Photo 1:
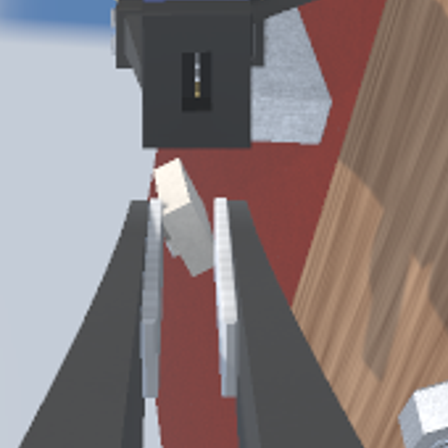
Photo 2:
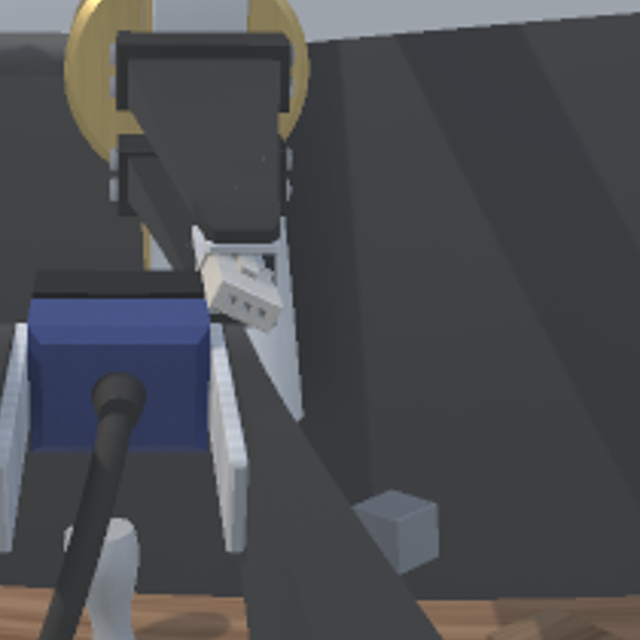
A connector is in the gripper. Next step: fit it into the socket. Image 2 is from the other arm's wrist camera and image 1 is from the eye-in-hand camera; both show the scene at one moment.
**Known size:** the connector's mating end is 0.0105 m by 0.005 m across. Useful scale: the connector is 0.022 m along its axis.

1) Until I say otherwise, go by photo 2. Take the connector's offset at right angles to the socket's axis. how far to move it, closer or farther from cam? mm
farther, 1 mm

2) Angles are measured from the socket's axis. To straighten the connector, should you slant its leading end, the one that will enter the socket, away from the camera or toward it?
away

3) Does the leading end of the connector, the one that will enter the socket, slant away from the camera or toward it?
toward

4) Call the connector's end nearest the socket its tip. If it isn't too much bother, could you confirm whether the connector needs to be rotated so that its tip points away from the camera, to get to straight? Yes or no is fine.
Yes

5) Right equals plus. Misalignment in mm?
20 mm

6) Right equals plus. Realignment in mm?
-20 mm

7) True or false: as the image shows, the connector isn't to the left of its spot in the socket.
True
